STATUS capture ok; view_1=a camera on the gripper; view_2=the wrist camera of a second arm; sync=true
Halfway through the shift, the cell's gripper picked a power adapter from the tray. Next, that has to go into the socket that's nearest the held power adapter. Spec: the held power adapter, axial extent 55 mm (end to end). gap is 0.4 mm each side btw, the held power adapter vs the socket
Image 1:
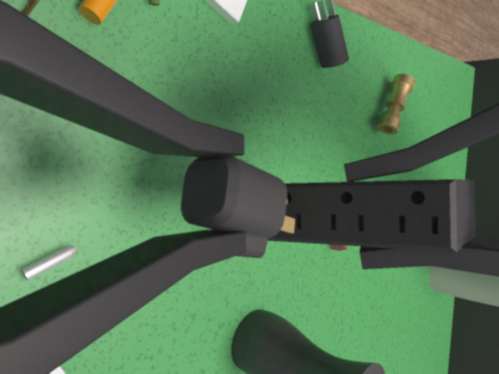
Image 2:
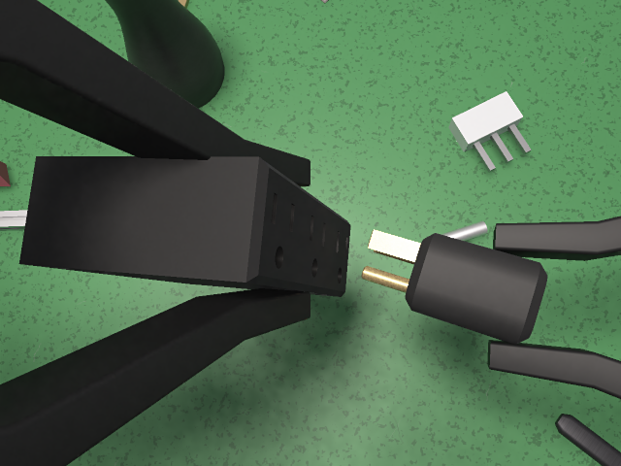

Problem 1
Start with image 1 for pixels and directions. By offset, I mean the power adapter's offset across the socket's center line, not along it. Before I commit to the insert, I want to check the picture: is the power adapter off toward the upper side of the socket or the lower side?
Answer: It's off toward the lower side in the picture.
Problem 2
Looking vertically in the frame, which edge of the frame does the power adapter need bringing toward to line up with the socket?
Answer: The top edge
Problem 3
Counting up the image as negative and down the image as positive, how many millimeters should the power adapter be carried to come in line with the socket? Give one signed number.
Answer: -1.8 mm
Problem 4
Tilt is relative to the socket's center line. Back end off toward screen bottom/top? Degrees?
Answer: Toward screen top, 14°
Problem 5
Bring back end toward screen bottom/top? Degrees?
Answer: Toward screen bottom, 14°
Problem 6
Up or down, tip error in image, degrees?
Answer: Down 14°
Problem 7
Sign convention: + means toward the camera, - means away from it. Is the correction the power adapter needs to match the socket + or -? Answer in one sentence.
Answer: The correction is -.
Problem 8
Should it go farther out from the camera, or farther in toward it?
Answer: Farther out from the camera, 2.9 mm.
